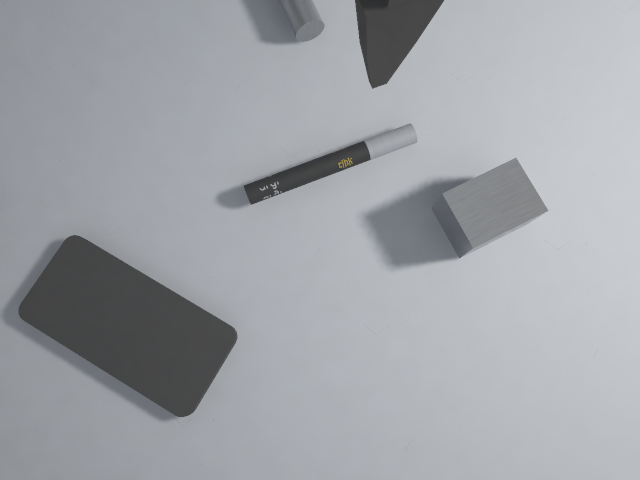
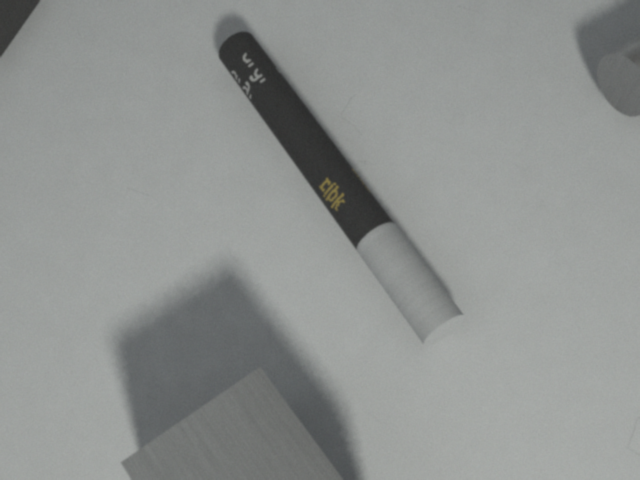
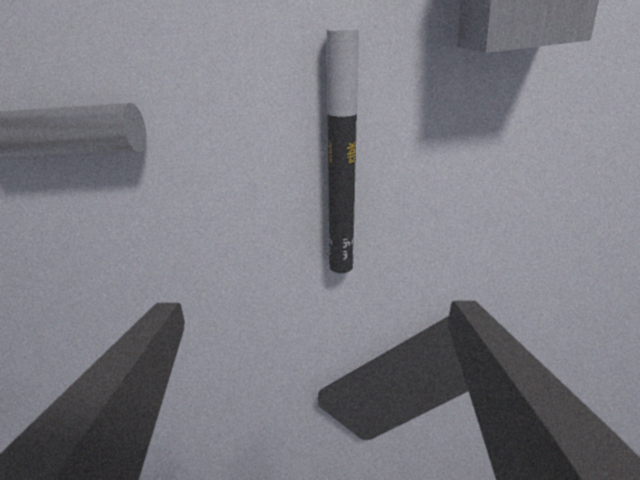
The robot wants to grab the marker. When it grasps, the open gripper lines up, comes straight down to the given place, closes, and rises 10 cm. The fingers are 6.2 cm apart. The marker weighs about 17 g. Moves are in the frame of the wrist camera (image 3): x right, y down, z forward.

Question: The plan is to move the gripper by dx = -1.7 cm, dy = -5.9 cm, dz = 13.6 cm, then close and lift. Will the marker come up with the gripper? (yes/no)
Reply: no
